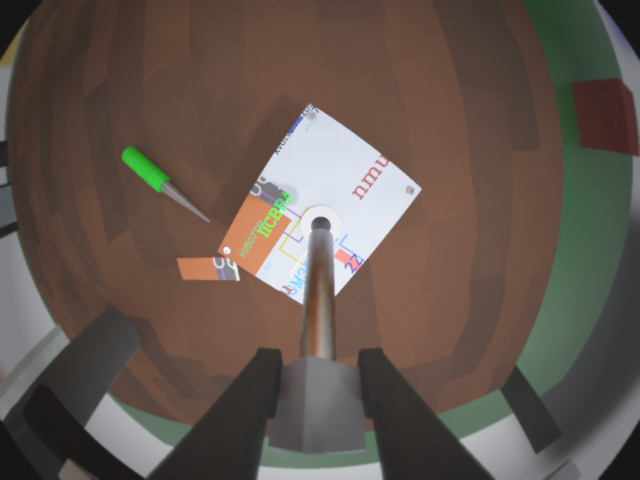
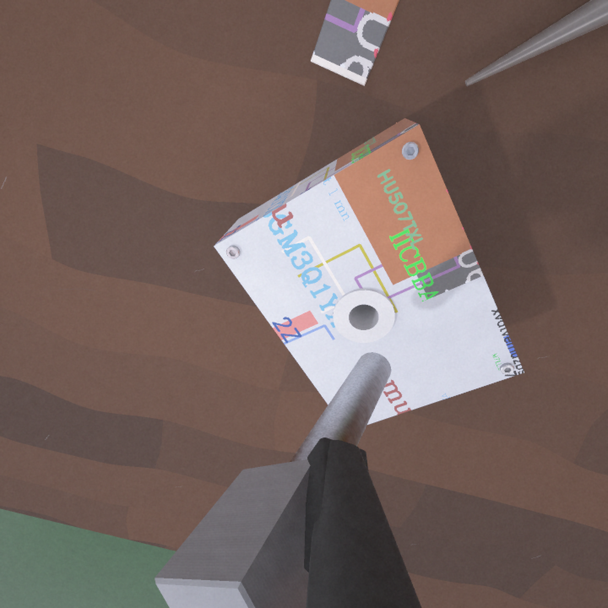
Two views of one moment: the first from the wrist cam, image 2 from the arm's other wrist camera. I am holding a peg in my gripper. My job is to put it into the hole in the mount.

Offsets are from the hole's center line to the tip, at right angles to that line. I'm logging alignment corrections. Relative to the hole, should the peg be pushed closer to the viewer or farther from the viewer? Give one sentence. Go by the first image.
It should be pushed farther from the viewer.
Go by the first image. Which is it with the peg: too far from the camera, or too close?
Too close to the camera, 3 mm.
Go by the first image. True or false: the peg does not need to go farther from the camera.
False
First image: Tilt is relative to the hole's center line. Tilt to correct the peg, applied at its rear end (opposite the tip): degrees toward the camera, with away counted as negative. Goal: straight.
20°
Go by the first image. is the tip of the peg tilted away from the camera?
no
